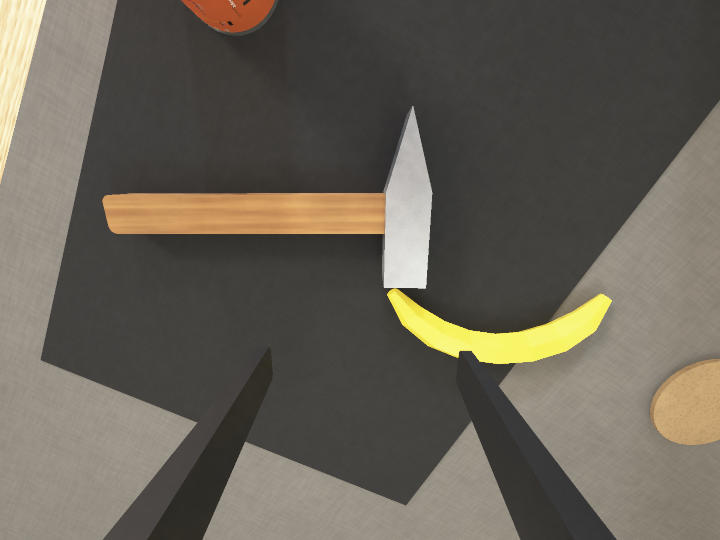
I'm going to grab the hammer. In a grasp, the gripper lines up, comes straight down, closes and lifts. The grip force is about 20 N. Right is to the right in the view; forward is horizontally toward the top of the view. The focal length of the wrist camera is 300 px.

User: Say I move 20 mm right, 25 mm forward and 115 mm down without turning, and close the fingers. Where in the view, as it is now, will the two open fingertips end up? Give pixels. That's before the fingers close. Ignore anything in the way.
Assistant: [344, 237] and [442, 238]

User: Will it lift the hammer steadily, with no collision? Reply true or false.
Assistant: true
